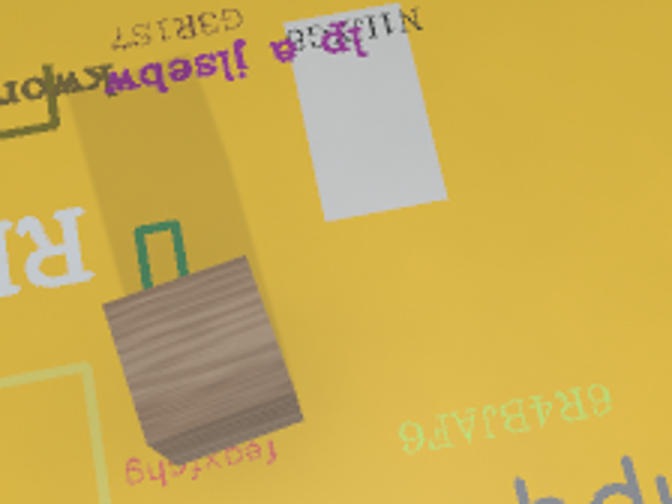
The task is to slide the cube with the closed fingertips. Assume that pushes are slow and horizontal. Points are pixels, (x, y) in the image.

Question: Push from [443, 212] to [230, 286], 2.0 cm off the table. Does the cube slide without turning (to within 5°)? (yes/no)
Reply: no

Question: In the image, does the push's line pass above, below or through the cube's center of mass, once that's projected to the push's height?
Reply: Above it

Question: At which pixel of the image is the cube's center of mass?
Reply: [209, 366]

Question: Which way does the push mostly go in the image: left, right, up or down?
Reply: left
